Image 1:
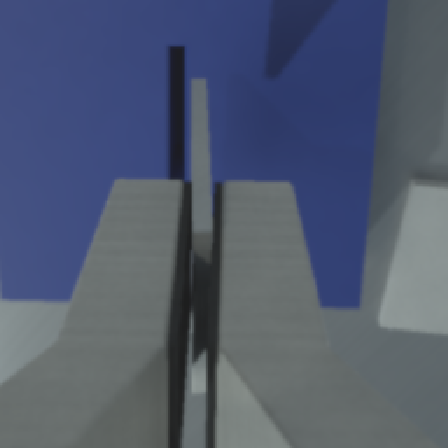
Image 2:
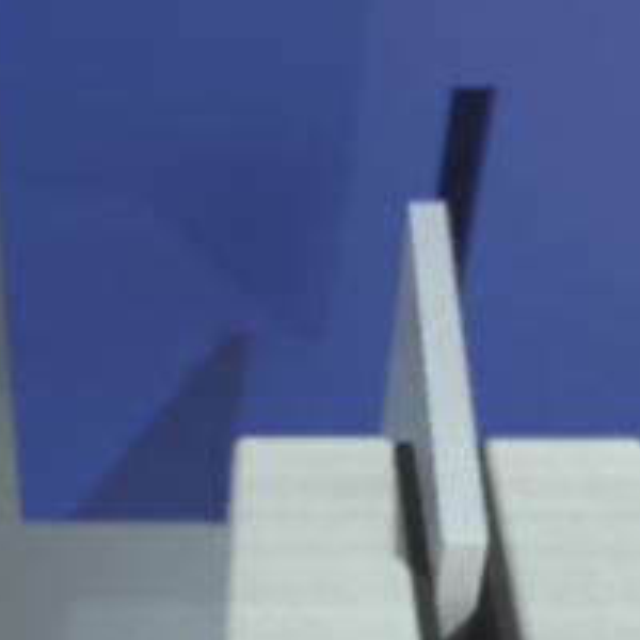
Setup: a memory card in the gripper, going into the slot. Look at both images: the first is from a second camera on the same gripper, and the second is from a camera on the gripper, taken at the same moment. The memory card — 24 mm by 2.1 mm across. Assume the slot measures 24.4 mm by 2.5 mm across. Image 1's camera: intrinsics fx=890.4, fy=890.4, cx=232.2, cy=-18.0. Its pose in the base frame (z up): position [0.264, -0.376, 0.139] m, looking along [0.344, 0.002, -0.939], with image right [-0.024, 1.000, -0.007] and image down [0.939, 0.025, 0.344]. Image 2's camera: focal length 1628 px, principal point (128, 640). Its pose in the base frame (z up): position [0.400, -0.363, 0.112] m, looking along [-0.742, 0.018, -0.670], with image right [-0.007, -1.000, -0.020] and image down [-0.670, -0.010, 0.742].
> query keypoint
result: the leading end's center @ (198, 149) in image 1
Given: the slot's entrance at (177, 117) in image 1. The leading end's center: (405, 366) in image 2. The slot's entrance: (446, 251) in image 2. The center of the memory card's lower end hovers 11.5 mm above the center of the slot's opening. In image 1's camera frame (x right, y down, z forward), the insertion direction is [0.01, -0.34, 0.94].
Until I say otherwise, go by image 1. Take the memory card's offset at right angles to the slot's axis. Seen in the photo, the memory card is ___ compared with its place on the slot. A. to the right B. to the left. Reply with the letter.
A
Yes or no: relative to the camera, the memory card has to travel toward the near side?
No
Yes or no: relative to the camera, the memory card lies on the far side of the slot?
No
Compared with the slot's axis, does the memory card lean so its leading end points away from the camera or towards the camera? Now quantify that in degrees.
towards, 4°
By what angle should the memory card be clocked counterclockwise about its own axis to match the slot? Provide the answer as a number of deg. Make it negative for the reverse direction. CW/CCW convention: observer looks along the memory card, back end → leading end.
0
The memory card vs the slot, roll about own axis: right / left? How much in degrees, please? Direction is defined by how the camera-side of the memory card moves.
0°
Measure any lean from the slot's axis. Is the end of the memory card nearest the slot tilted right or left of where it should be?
left
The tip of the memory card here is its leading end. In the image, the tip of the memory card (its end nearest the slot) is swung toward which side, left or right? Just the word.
left
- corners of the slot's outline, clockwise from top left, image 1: (169, 46), (185, 46), (184, 184), (169, 184)
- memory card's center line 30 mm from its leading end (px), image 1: (201, 303)
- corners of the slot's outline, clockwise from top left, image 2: (452, 91), (491, 91), (440, 387), (407, 387)
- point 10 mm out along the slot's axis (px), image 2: (462, 339)
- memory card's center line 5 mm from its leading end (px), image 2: (408, 411)
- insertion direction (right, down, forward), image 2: [0.02, -0.74, 0.67]
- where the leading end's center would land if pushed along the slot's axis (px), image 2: (389, 264)
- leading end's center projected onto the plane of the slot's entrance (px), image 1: (201, 111)
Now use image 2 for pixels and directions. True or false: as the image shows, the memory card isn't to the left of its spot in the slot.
False
